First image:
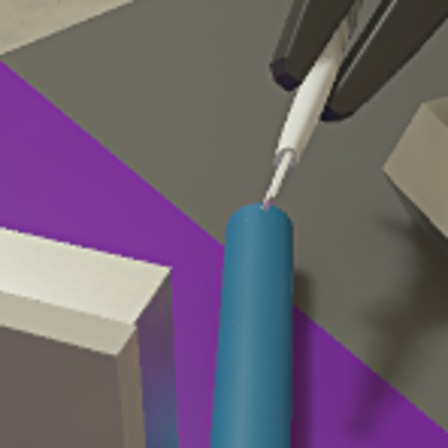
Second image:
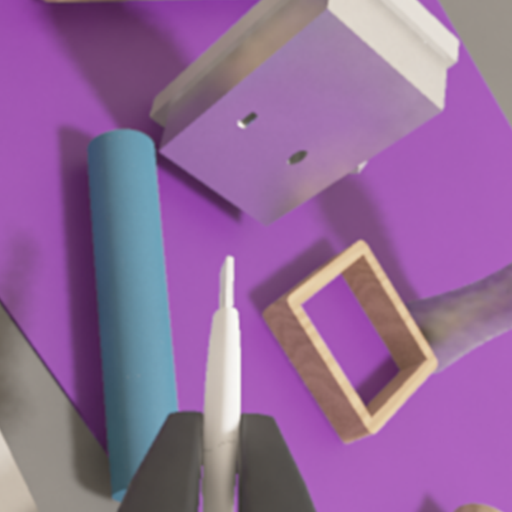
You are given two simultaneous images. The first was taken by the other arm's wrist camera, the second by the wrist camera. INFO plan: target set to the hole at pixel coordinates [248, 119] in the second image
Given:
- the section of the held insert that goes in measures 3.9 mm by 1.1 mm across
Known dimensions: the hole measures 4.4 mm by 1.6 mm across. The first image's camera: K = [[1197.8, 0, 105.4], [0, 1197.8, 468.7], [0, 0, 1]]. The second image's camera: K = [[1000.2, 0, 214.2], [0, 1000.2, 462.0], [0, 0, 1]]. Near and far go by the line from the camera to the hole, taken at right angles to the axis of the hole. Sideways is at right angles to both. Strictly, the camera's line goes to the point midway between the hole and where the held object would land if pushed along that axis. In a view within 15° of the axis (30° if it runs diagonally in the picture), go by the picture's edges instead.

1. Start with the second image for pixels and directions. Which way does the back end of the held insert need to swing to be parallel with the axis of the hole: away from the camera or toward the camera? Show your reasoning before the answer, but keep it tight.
If it were straight, the held insert would be seen about 52° from end-on
It's seen about 51° from end-on
Its back end leans 52 - 51 = 1° toward the camera, so its tip points away from the camera
Answer: away
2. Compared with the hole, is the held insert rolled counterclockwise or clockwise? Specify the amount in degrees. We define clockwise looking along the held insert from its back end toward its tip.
22° counterclockwise
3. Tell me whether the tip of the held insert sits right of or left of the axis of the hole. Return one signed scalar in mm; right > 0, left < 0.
1.4
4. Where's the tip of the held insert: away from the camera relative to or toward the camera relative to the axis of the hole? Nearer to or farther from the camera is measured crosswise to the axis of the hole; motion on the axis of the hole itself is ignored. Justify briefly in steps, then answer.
The second image: tip at (227, 262), hole at (248, 119)
The first image: tip at (268, 202), hole at (133, 415)
Let g be the gap along the axis, d the offset away from the second image's camera, and s the offset to the right in the second image
s ≈ 1.4 mm
In the second image it looks 23.8 mm out along the axis: 0.7 g + 0.72 d = 23.8
In the first image it looks 42.7 mm out along the axis: 0.78 g - 0.62 d + 0.08 s = 42.7
Solving: g = 45.6 mm, d = -11.3 mm
Answer: toward
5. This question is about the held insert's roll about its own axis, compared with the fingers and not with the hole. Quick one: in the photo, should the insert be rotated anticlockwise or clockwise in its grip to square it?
It should be rotated anticlockwise in its grip.
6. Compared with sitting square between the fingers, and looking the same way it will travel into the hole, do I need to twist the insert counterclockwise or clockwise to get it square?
counterclockwise
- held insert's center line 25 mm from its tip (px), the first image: (304, 113)
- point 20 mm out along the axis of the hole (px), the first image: (184, 335)
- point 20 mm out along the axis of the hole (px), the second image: (233, 193)
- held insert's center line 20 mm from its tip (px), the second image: (223, 358)
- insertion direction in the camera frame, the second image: [0.16, -0.88, 0.45]
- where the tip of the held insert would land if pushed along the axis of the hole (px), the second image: (264, 78)
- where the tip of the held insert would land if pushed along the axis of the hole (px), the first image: (159, 374)
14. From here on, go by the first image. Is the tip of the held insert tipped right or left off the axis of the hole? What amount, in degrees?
7° right
